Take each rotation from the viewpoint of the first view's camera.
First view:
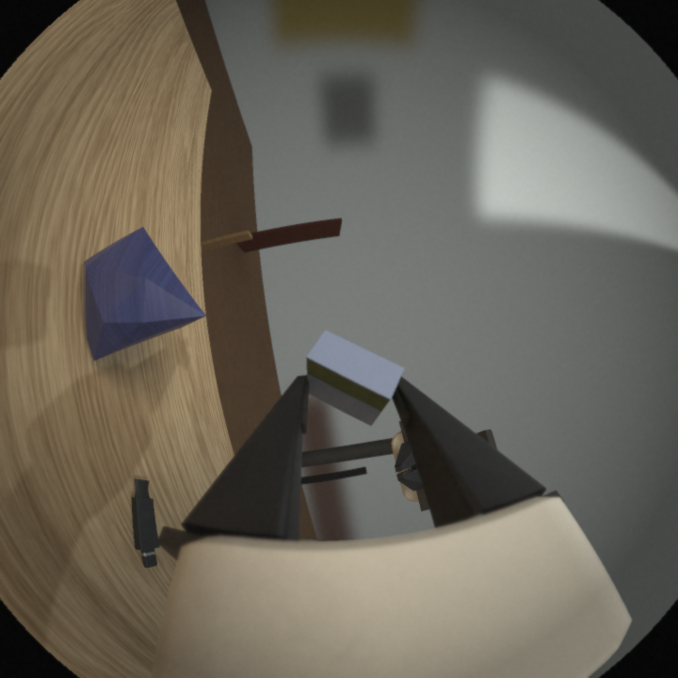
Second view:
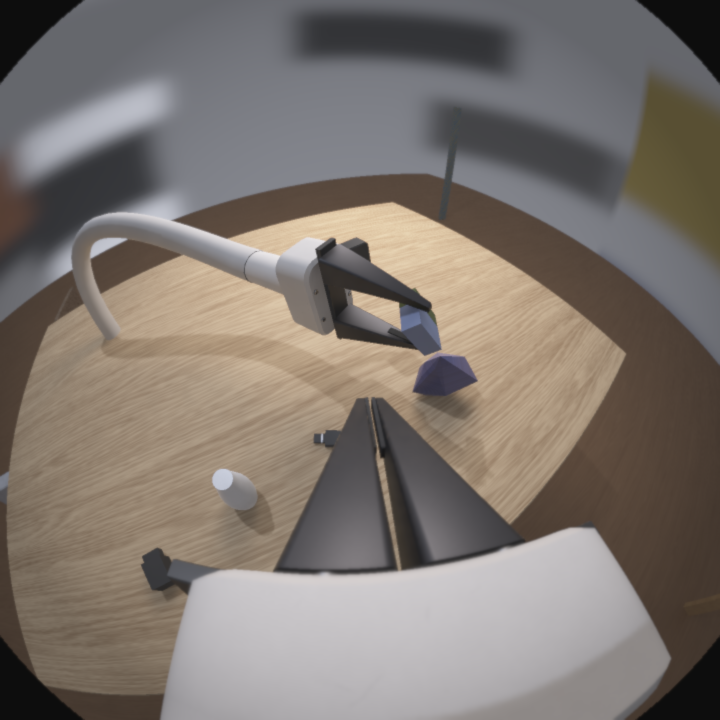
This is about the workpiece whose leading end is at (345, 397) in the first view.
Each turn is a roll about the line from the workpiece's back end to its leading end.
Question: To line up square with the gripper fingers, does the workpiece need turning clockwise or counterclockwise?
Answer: Counterclockwise

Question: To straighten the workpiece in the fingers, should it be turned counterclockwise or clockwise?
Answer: Counterclockwise
